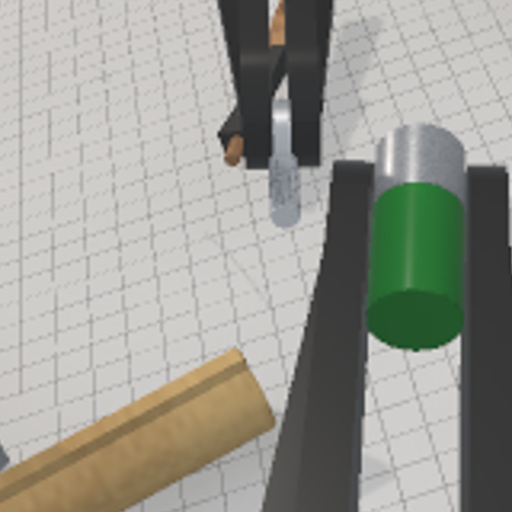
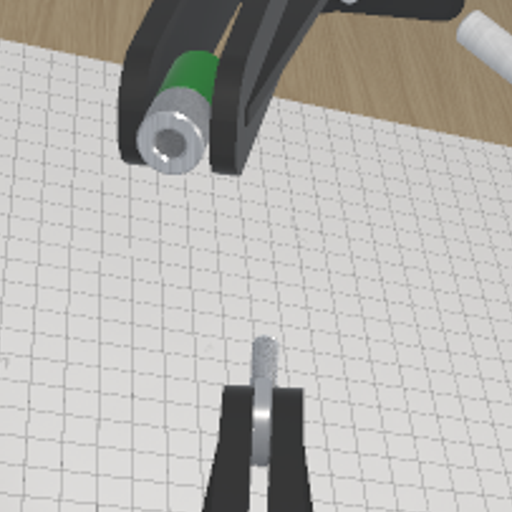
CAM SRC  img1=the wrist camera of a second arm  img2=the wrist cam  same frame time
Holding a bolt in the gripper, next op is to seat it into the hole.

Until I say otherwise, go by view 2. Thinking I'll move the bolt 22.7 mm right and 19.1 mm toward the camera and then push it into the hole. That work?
Not yet. That move goes the wrong way. Swing the bolt's rear end 9° left and 6° toward the camera, pivoting on its tip. Shift the bolt 22.7 mm left and 19.1 mm toward the camera. Then guide it straight in.

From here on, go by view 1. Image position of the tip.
[285, 217]

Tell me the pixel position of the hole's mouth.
[420, 153]

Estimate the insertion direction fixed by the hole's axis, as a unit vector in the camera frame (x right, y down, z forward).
[-0.03, 0.74, -0.68]

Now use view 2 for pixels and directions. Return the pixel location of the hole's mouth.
[169, 144]

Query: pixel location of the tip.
[265, 344]

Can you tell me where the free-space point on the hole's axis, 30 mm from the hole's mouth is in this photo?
[120, 248]

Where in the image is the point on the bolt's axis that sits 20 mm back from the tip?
[260, 444]

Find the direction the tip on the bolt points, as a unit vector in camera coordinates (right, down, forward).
[0.04, -0.72, 0.70]

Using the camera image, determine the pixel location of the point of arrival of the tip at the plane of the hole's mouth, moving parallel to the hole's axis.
[276, 300]

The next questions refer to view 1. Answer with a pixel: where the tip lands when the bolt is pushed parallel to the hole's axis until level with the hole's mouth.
[277, 288]

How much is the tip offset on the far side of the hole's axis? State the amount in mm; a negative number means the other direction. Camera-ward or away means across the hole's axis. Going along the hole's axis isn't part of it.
25.3
